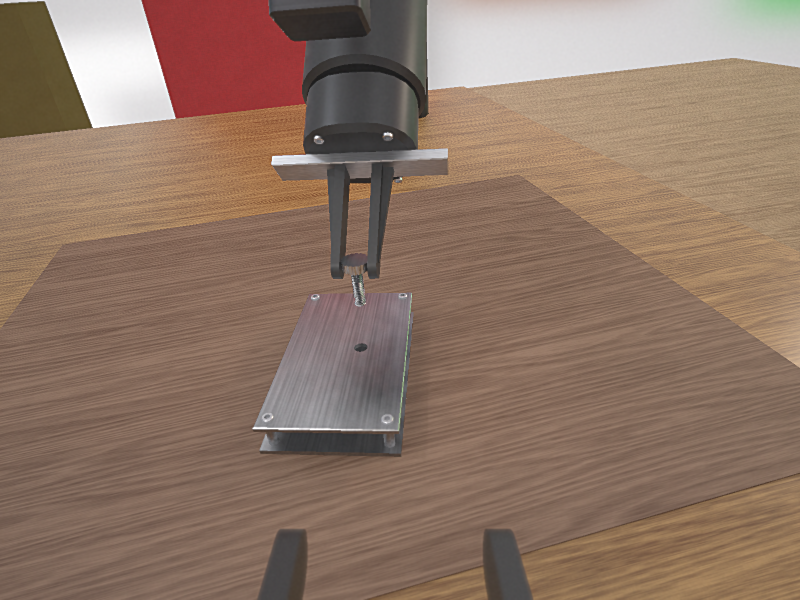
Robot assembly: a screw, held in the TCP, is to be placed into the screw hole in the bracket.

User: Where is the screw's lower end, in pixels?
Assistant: [360, 303]

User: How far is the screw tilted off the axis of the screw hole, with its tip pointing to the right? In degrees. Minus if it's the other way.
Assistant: 0

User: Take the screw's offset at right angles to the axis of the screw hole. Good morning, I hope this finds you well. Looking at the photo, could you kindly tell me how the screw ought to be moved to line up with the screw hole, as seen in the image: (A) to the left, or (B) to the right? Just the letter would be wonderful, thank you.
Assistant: A

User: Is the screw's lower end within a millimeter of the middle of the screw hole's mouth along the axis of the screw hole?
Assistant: No

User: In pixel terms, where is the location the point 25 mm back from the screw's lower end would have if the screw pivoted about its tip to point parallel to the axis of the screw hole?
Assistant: [355, 261]

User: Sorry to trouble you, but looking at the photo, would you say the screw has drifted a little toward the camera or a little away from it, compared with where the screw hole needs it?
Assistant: away

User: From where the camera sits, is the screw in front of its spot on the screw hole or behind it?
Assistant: behind

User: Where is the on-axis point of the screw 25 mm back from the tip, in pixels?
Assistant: [355, 261]

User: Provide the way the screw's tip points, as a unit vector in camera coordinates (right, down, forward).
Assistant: [0.07, 0.84, 0.53]

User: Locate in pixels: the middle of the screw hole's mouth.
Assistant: [360, 347]

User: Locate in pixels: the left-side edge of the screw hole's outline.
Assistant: [354, 348]

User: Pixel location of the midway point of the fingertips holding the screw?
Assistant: [355, 277]

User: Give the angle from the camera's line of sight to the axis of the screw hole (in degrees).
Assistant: 52 degrees
